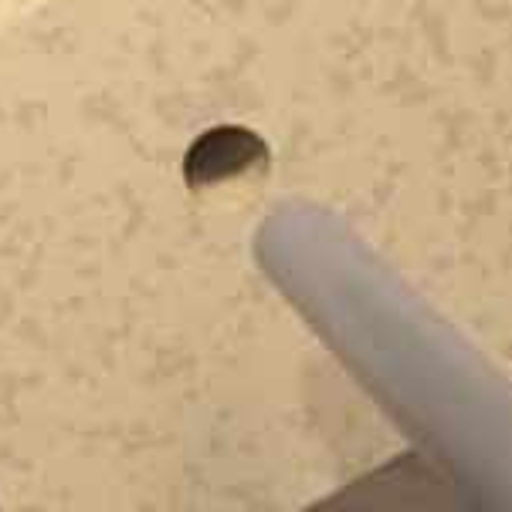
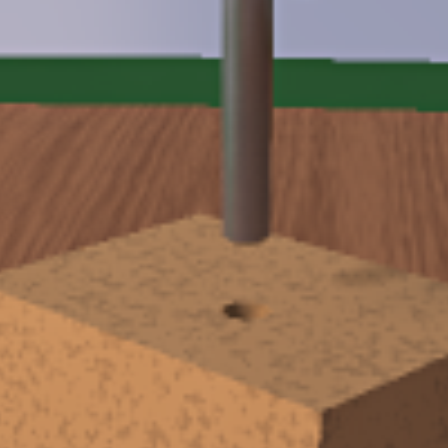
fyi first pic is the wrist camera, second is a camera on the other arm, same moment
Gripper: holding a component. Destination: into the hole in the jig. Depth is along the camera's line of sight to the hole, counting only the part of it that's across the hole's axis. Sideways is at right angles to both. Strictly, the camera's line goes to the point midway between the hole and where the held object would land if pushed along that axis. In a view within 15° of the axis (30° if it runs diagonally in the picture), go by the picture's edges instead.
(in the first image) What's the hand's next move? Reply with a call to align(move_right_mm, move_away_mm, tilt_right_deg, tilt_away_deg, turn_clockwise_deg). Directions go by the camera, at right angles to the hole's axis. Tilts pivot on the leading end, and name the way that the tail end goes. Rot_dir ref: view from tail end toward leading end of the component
align(0.0, 0.0, 0, 0, 0)
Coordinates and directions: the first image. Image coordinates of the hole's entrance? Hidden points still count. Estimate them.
(226, 166)
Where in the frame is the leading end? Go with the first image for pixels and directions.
(295, 239)
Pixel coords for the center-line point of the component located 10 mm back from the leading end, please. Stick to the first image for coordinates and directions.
(380, 328)
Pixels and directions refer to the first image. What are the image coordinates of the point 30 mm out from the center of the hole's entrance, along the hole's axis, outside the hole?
(488, 441)
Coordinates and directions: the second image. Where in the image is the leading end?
(246, 239)
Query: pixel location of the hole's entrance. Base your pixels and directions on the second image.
(245, 310)
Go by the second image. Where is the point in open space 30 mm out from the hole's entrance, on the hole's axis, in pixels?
(247, 91)
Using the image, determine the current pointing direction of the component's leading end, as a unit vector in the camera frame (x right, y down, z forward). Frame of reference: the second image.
[0.02, 0.95, 0.32]
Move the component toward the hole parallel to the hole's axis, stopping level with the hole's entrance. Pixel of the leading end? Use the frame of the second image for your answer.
(246, 310)
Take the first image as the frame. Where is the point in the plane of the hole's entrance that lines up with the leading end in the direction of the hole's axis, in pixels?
(226, 166)
